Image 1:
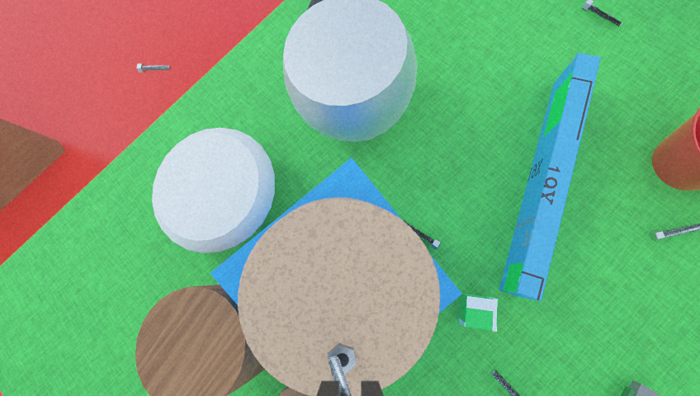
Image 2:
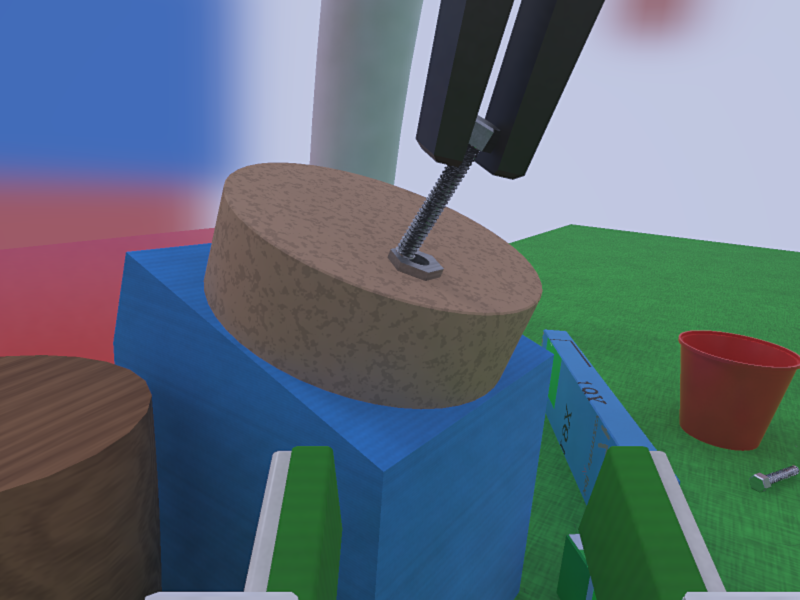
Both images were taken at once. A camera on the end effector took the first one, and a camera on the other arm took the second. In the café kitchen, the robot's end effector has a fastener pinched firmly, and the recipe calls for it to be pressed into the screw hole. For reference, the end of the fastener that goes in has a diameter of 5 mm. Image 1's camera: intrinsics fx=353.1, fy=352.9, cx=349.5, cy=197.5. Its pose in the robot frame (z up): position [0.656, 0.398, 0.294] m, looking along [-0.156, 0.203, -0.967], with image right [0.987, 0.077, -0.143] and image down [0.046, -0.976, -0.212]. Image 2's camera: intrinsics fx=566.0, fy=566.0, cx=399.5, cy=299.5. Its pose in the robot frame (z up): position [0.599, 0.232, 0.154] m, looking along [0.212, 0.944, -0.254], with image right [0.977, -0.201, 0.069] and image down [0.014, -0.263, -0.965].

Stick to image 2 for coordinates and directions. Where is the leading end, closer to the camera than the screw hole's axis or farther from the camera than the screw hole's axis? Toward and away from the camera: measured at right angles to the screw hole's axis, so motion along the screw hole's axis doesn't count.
closer
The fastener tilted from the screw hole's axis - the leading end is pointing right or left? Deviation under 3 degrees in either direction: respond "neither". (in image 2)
left
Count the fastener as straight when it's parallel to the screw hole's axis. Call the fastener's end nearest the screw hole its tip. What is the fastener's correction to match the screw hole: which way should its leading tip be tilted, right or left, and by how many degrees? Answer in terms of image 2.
Right, 10 degrees
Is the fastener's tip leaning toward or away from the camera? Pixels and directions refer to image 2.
It's leaning away from the camera.
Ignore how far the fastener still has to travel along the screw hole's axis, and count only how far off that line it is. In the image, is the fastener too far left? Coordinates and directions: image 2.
Yes
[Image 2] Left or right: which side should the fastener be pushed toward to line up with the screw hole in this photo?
right
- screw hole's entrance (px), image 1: (341, 360)
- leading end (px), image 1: (333, 361)
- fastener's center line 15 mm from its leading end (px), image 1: (340, 382)
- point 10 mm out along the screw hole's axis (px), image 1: (342, 372)
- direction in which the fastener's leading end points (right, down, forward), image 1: [-0.22, -0.13, 0.97]
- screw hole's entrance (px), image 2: (417, 258)
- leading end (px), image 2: (404, 253)
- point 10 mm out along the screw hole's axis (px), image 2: (431, 220)
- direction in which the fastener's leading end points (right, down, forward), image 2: [-0.49, 0.76, 0.43]
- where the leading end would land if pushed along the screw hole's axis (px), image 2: (403, 255)
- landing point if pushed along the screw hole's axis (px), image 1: (333, 360)
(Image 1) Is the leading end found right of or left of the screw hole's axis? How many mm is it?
3.5 mm left
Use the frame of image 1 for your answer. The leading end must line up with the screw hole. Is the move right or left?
right
